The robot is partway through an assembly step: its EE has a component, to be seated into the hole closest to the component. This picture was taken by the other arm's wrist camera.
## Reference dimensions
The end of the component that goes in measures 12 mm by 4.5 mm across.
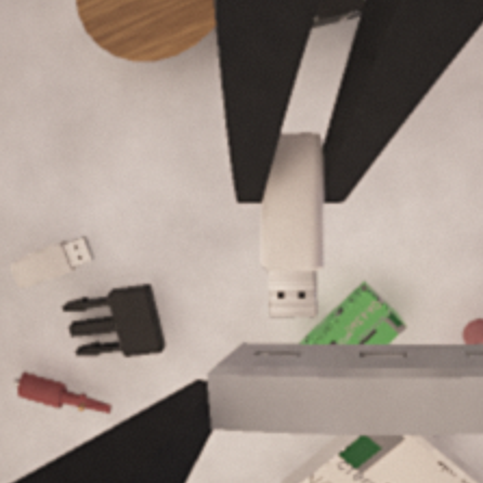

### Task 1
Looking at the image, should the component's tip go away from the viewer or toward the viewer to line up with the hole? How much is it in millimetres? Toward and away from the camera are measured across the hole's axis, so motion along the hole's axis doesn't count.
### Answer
Hard to tell from this view: probably between 6 mm toward and 4 mm away. A closer look or another angle would help.

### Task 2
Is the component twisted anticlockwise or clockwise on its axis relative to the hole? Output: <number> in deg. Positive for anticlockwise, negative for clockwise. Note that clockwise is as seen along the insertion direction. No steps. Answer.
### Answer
-3

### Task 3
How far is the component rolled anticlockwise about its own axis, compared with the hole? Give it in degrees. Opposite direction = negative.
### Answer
-3

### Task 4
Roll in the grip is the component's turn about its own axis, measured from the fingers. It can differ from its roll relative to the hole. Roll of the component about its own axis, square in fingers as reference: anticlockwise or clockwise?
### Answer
clockwise

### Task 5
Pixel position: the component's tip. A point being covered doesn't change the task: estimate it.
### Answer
(293, 316)

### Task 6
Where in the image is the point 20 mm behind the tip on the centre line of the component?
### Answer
(292, 237)

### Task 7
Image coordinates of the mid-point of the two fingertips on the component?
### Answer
(287, 194)

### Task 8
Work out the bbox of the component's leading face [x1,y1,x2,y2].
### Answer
[268, 314, 318, 318]

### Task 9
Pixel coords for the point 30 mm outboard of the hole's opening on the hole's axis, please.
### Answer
(275, 235)

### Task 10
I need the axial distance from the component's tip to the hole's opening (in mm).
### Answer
9

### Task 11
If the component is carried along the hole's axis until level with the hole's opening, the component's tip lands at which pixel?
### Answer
(294, 352)

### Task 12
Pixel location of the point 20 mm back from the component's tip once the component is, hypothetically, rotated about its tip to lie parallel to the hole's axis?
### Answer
(292, 237)
